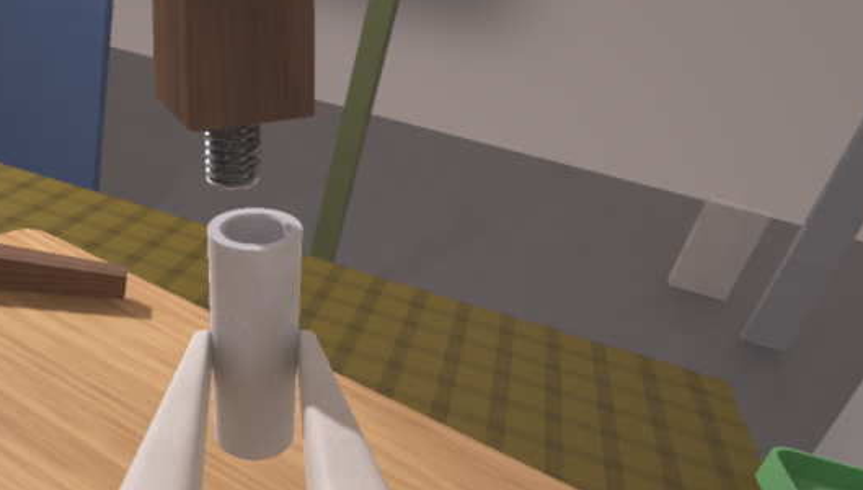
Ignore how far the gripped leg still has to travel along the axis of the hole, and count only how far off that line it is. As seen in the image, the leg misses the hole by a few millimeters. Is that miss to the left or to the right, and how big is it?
To the left, 3.8 mm
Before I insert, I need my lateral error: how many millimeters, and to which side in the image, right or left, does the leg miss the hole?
3.8 mm, left
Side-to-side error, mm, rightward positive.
-3.8 mm
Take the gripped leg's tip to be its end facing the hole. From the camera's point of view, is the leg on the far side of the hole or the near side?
The far side
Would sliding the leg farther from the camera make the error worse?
Yes
